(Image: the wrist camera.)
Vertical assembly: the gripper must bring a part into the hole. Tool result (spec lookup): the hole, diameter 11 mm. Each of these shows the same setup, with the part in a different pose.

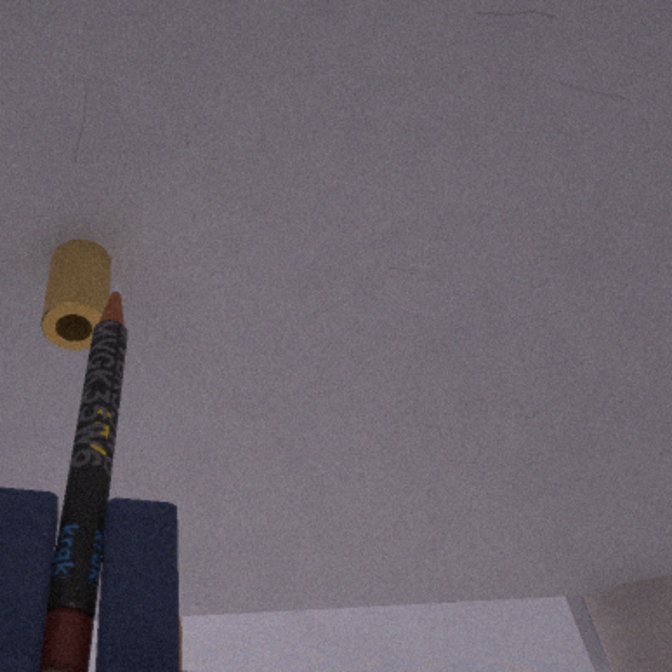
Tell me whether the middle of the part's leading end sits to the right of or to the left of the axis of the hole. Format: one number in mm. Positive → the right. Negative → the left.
+11.0

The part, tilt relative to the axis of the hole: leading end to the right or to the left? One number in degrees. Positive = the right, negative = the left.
+3

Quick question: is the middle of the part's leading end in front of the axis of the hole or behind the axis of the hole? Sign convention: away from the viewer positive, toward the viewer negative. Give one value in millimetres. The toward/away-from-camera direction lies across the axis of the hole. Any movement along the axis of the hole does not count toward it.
-20.8

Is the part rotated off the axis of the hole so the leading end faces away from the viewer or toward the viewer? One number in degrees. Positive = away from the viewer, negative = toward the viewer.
+3
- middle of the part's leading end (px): (117, 283)
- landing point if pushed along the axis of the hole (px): (118, 275)

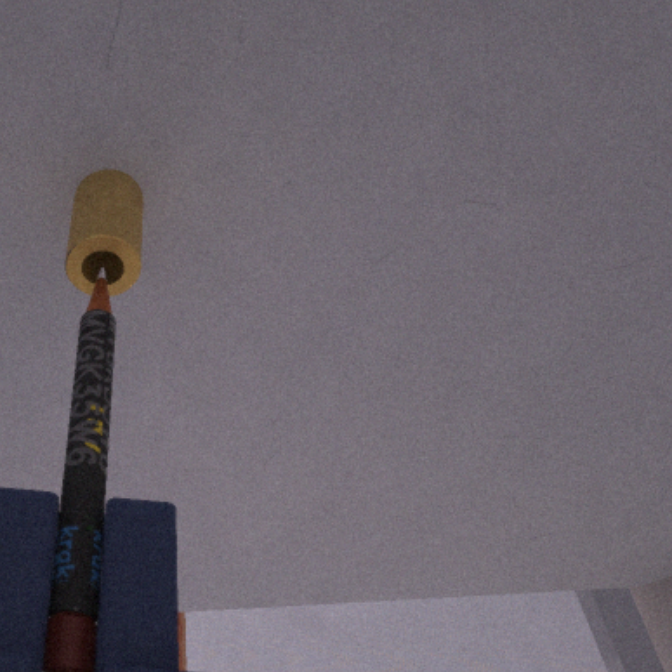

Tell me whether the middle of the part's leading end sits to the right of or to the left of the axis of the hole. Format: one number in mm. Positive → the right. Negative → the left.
0.0

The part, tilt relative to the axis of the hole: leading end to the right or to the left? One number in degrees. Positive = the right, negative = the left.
0

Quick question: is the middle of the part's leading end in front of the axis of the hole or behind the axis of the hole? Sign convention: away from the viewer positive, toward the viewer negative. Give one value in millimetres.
0.0

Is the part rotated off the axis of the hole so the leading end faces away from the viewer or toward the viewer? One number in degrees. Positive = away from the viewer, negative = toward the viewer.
0
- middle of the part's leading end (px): (102, 268)
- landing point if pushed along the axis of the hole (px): (102, 268)

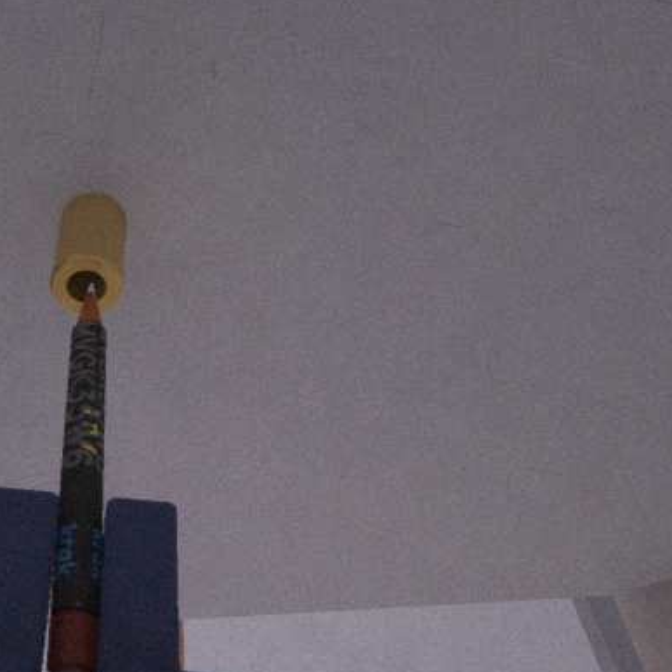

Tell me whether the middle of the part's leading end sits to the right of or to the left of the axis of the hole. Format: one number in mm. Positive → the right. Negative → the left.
+1.3

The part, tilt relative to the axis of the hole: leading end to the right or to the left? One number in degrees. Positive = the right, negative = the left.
-2

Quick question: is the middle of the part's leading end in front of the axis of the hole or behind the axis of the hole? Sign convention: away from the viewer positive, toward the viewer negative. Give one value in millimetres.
-2.4

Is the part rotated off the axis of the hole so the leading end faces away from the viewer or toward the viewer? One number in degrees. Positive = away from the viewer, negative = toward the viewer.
+3
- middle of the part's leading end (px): (91, 284)
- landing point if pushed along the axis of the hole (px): (91, 280)
